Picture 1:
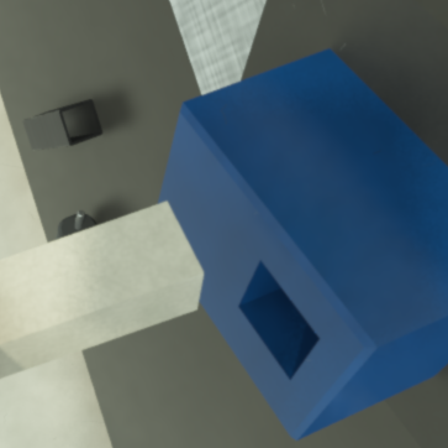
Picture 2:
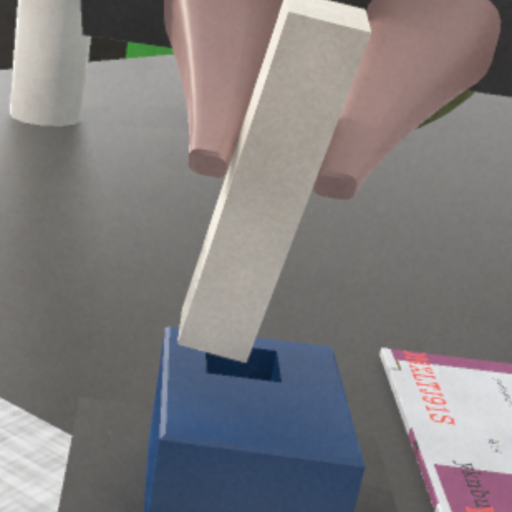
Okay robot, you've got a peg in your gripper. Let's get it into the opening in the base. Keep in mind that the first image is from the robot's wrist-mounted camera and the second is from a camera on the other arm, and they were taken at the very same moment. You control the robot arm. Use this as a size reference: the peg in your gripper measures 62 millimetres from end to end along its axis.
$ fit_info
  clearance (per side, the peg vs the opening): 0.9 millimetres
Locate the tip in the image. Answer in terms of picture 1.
[182, 256]
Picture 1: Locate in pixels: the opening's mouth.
[275, 321]
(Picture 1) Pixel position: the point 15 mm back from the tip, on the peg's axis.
[91, 288]
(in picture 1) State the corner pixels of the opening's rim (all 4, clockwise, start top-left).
[260, 259], [320, 338], [290, 380], [238, 306]
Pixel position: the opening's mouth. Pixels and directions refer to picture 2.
[242, 361]
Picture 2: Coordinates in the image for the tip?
[213, 335]
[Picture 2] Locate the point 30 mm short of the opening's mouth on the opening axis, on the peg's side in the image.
[268, 221]
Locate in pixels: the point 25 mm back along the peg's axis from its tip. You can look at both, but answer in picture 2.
[254, 219]
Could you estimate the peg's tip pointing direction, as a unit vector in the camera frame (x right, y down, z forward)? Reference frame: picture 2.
[-0.19, 0.81, 0.56]
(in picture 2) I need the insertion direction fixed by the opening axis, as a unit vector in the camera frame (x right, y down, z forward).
[-0.07, 0.89, 0.45]
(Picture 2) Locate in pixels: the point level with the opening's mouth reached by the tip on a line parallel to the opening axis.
[204, 385]
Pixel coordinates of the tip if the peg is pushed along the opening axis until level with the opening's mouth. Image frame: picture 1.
[241, 232]
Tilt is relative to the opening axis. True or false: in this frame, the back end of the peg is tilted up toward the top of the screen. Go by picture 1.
True
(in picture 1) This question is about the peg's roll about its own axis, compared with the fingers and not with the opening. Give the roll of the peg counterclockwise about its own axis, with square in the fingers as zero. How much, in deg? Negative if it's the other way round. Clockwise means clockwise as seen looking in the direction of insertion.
11
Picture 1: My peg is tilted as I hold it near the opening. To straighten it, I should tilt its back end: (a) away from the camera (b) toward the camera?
b
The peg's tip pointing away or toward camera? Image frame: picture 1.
toward
